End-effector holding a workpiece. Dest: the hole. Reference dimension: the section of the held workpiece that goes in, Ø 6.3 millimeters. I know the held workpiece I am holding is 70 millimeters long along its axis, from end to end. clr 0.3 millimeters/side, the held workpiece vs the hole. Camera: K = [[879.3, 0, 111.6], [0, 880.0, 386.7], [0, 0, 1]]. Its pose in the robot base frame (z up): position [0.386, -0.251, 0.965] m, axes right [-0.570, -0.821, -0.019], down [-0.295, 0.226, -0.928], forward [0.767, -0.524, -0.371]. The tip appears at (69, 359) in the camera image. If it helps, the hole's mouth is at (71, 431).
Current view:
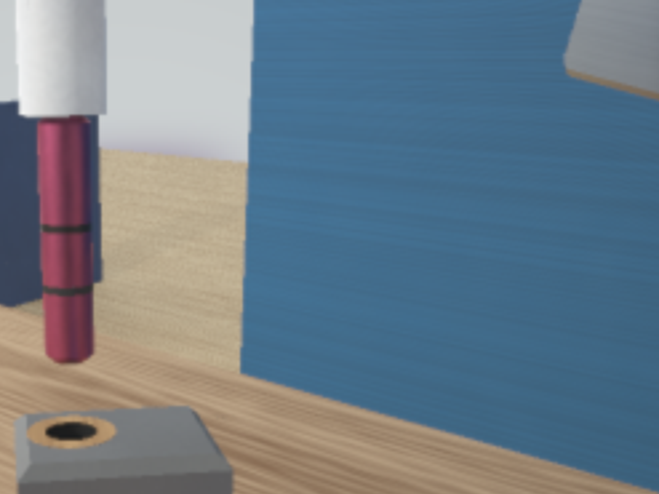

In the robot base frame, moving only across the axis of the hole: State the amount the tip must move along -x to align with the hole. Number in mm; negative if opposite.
0.0
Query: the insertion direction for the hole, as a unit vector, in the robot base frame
[-0.05, 0.04, -1.00]
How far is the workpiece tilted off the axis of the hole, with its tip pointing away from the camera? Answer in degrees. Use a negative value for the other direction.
0
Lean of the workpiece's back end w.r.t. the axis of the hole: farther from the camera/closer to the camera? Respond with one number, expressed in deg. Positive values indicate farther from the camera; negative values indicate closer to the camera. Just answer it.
0
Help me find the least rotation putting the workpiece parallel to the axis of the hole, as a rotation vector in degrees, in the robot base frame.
[0, 0, 0]
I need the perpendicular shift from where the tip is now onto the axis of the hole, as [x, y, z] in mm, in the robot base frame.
[0.0, 0.0, 0.0]
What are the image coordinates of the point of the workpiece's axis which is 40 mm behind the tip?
(61, 22)
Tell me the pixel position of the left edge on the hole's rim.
(44, 432)
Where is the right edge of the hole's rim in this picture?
(98, 430)
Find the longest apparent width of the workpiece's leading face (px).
34 px
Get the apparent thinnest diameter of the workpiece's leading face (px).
10 px
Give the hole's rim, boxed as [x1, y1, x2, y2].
[44, 422, 98, 441]
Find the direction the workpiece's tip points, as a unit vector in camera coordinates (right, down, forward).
[0.01, 0.95, 0.31]
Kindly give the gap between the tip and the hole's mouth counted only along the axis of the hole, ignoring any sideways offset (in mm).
9.8 mm
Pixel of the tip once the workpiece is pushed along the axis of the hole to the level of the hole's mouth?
(71, 431)
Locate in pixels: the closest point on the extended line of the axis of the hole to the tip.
(69, 359)
